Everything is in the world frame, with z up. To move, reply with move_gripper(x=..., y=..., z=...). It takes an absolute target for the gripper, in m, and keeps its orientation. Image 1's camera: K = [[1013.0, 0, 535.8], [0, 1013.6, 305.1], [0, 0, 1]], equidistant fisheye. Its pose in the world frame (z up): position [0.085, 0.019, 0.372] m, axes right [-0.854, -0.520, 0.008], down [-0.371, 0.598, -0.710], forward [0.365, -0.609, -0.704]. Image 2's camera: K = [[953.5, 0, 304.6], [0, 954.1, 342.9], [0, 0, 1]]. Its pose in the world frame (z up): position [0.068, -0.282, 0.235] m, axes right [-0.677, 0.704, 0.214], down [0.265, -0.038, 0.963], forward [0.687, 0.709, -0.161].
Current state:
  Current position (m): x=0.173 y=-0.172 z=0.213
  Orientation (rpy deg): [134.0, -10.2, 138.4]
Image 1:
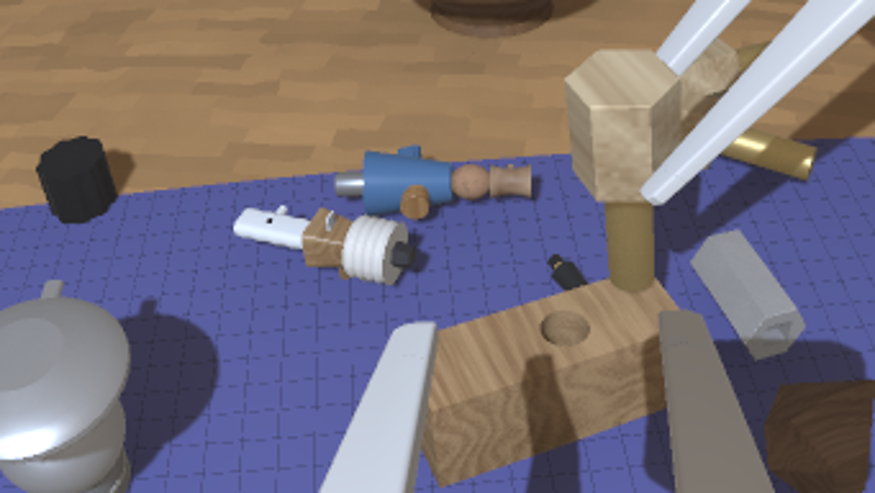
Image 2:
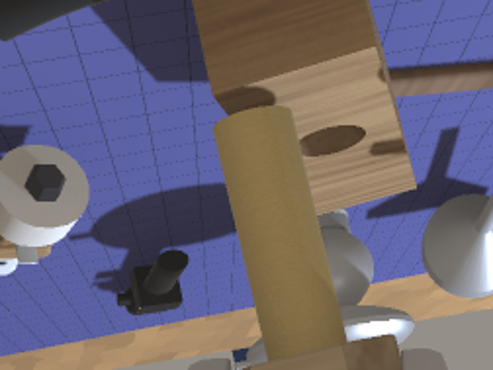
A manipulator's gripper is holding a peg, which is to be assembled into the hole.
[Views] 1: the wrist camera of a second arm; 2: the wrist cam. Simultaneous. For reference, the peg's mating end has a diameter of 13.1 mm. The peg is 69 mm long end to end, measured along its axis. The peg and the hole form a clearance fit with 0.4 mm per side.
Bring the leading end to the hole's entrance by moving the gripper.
move_gripper(x=0.180, y=-0.146, z=0.210)
